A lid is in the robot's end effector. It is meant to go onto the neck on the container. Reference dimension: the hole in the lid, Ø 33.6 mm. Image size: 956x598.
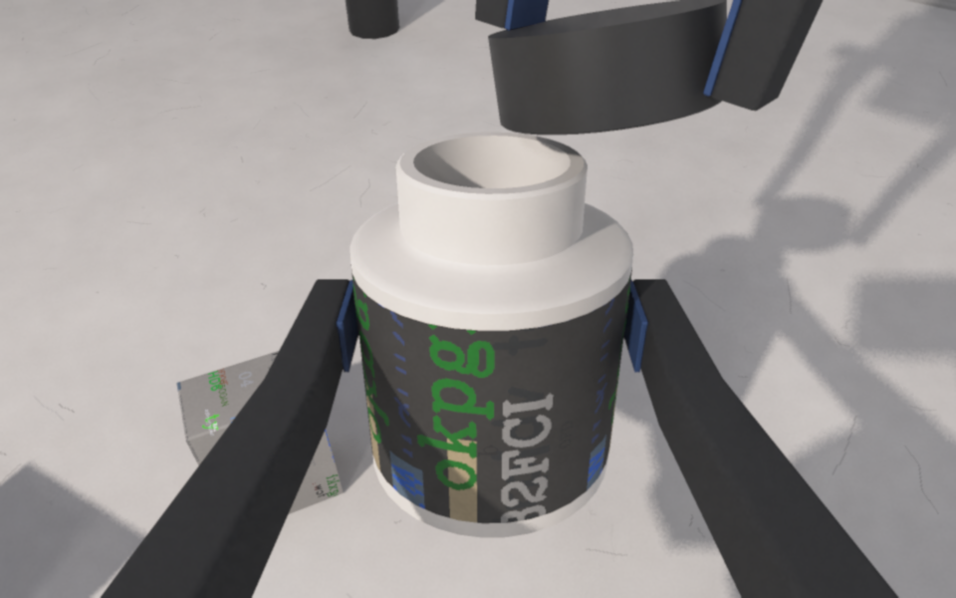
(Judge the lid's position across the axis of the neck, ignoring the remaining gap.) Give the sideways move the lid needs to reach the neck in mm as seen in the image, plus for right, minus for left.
-19.5 mm

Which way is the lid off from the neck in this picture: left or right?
right

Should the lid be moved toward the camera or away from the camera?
toward the camera

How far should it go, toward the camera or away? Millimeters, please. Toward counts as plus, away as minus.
+2.3 mm

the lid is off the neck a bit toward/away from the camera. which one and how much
away, 2.3 mm

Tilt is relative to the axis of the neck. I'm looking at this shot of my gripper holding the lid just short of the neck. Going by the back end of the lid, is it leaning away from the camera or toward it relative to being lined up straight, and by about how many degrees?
Away from the camera, 5°

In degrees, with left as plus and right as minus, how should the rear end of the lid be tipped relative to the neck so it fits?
-9°

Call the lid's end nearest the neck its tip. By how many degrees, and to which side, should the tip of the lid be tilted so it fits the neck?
9° to the left
